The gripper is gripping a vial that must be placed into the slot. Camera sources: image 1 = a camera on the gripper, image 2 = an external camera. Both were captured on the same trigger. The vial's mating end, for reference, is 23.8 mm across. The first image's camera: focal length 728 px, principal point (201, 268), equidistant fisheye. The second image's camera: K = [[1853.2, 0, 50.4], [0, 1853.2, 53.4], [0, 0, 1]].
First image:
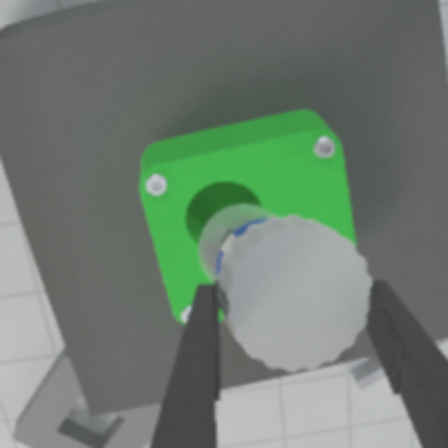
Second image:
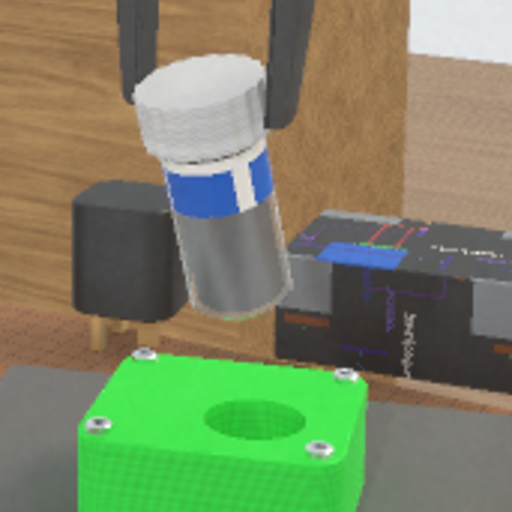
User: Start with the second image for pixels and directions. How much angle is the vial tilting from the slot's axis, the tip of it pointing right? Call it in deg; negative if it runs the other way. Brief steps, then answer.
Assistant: Tip at (241, 295)
50 mm back along its center line: (202, 100)
If it were straight, that would be at (245, 85)
The difference has a component of 42.2 px left
At about 4.48 px/mm, that's 42.2 / 4.48 = 9.4 mm
Its rear end leans asin(9.4 / 50) = 11° that way, so its tip points right
Answer: 11
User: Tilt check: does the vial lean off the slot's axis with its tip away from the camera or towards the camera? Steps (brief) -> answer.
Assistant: If it were straight, the vial would be seen about 71° from end-on
It's seen about 61° from end-on
Its rear end leans 71 - 61 = 10° towards the camera, so its tip points away from the camera
Answer: away
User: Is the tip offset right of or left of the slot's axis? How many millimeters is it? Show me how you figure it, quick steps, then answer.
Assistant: Tip at (241, 295), slot at (254, 419)
Gap along the axis ≈ 31.8 mm
Pushed straight in, it lands at (239, 424)
Its miss has a component of 14.7 px left
Scale that way ≈ 4.26 px/mm
Offset = 14.7 / 4.26 = 3.5 mm
Answer: 3.5 mm left
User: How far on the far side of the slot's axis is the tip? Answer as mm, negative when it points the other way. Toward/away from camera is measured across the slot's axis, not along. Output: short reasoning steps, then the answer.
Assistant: The second image: tip at (241, 295), slot at (254, 419)
The first image: tip at (242, 248), slot at (224, 218)
Let g be the gap along the axis, d the offset away from the second image's camera, and s the offset to the right in the second image
s ≈ -3.5 mm
In the second image it looks 28.0 mm out along the axis: 0.92 g + 0.39 d = 28.0
In the first image it looks 8.7 mm out along the axis: 0.39 g + 0.91 d + 0.16 s = 8.7
Solving: g = 31.9 mm, d = -3.5 mm
Answer: -3.5
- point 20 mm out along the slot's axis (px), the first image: (230, 245)
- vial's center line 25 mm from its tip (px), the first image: (264, 267)
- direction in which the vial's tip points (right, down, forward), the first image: [-0.16, -0.21, 0.96]
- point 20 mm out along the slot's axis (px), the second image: (256, 339)
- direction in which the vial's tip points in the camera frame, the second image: [0.21, 0.91, 0.35]
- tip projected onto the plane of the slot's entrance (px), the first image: (231, 204)
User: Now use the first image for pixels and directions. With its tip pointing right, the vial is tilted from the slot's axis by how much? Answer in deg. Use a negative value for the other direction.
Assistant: -9
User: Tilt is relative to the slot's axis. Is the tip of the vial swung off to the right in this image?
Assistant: No.
